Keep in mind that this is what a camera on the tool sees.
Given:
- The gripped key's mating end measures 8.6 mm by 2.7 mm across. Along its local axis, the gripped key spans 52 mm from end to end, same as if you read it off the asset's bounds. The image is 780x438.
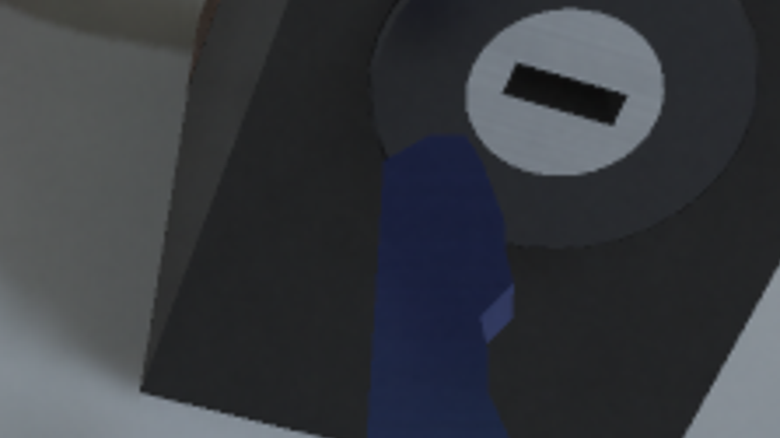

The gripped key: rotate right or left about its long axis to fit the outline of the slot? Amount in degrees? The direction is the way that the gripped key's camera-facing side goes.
Right, 20 degrees
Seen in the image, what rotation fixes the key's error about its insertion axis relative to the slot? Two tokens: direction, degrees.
clockwise 20
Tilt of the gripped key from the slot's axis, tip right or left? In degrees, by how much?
Right, 3 degrees
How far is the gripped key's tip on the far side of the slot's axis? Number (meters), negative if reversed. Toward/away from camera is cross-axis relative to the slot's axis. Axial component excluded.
-0.002
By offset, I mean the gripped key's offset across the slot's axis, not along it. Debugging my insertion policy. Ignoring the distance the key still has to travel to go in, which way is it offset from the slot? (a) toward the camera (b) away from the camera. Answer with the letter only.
a
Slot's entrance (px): (565, 94)
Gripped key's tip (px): (447, 151)
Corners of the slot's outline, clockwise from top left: (516, 61), (628, 94), (613, 126), (501, 93)
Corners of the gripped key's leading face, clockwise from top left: (428, 135), (466, 135), (465, 166), (428, 166)
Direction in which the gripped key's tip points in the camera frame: [0.00, -0.46, 0.89]
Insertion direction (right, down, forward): [-0.04, -0.45, 0.89]
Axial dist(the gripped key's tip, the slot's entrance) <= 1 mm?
No
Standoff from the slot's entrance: 0.008 m
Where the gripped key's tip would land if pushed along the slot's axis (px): (443, 88)
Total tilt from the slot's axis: 3 degrees
